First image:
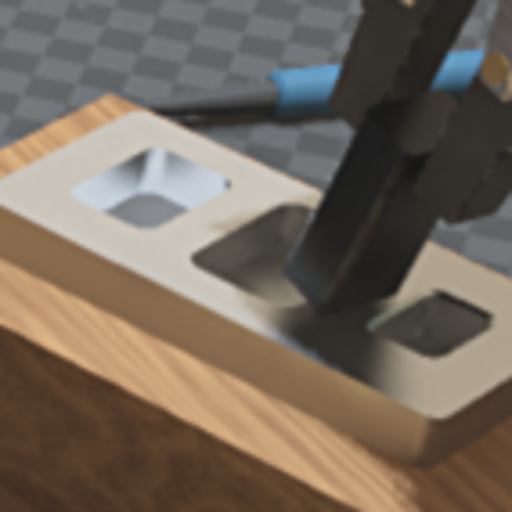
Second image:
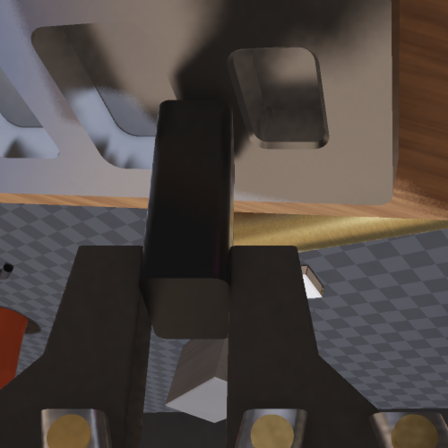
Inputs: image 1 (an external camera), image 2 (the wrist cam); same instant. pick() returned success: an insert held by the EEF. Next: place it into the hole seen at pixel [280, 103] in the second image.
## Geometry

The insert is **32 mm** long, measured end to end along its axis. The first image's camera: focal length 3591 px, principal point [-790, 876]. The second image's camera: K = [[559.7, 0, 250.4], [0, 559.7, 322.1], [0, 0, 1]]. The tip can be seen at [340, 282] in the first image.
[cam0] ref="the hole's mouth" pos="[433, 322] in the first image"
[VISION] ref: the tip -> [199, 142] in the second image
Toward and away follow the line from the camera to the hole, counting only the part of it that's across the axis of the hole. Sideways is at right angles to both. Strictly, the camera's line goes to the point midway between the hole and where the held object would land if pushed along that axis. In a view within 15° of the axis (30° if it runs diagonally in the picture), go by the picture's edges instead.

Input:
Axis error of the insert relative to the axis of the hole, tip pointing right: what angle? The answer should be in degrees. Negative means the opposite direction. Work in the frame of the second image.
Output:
-12
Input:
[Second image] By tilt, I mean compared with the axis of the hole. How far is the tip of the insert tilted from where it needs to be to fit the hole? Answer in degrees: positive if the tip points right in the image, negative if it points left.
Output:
-12°
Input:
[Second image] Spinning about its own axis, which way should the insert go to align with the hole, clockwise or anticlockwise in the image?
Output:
It should go anticlockwise.
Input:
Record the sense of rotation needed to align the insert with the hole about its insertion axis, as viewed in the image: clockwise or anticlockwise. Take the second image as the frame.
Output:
anticlockwise
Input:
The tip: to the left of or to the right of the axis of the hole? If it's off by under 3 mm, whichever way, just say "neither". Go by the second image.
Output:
left
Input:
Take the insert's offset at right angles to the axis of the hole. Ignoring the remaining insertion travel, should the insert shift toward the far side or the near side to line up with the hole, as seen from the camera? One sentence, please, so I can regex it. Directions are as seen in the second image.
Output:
It should shift toward the near side.
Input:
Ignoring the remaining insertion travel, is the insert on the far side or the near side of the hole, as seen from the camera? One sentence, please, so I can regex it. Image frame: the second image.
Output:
It is on the far side.
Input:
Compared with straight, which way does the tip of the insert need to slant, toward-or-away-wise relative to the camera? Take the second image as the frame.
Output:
Toward the camera
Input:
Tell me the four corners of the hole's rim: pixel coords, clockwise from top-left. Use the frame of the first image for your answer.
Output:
[368, 326], [432, 288], [497, 319], [434, 358]
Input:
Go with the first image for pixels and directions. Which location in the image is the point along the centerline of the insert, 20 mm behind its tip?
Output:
[394, 182]
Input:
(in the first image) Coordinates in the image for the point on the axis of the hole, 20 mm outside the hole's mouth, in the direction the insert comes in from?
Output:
[465, 208]
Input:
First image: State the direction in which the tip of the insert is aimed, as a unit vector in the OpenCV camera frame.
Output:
[-0.16, 0.62, 0.77]
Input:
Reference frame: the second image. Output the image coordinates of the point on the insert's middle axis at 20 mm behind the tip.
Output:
[193, 242]
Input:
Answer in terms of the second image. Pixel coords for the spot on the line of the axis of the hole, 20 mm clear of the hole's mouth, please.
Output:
[250, 210]
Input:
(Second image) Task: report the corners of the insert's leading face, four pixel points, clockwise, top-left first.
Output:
[156, 99], [232, 99], [235, 178], [170, 178]
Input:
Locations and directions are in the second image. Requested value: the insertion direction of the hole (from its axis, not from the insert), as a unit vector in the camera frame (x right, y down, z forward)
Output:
[0.22, -0.88, 0.42]
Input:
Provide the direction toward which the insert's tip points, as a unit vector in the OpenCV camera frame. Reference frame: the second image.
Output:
[0.00, -0.88, 0.47]
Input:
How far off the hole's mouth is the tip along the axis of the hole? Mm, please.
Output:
2.7 mm
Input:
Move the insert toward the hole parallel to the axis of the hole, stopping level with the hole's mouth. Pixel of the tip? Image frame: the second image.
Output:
[203, 129]
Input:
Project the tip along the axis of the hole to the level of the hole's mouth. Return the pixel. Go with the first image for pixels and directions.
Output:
[336, 297]
